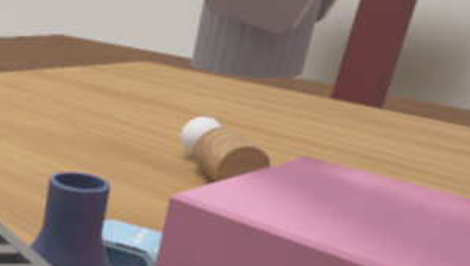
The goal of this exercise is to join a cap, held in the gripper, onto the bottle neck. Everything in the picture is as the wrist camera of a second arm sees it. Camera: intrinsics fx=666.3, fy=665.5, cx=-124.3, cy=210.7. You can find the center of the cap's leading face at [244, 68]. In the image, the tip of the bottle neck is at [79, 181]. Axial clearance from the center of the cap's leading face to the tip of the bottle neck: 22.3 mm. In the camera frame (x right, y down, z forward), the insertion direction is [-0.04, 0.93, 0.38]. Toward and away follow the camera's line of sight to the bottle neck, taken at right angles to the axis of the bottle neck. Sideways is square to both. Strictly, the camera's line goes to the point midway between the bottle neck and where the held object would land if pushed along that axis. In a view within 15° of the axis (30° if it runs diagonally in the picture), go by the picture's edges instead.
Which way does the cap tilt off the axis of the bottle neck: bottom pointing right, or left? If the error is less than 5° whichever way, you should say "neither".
neither
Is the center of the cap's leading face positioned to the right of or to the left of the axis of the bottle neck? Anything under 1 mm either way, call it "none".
Right
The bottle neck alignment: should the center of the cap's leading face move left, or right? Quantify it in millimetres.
Left, 24.3 mm
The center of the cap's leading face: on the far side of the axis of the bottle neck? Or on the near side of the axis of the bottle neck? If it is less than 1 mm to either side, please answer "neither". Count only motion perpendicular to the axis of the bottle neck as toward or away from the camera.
Far side
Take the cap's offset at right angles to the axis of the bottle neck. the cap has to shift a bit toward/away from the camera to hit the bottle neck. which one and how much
toward, 11.8 mm
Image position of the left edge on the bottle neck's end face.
[49, 176]
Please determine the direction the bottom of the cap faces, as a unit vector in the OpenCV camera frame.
[-0.02, 0.93, 0.37]
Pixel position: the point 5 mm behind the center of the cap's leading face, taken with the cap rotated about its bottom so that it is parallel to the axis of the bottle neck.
[251, 40]
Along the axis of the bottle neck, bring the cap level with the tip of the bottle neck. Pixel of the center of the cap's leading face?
[216, 184]
